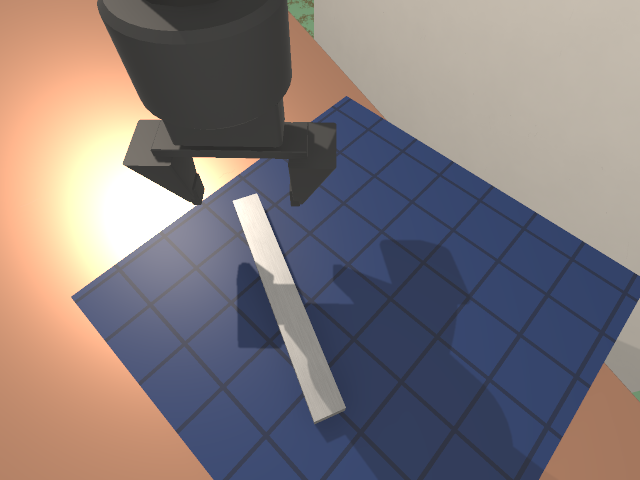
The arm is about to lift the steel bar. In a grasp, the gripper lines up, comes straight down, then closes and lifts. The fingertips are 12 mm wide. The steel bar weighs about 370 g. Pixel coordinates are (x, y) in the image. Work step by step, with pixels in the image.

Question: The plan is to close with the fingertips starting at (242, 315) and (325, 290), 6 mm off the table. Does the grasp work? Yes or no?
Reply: Way in: clear.
The fingers overlap it by 7 mm from their tips.
Width at the pads: 21 mm
Once gripped, the pads press on it head-on.
Weight: about 370 g
Center of mass: (281, 293), 8 mm horizontally from the middle of where it's gripped
The pads can hold that.
Answer: Yes
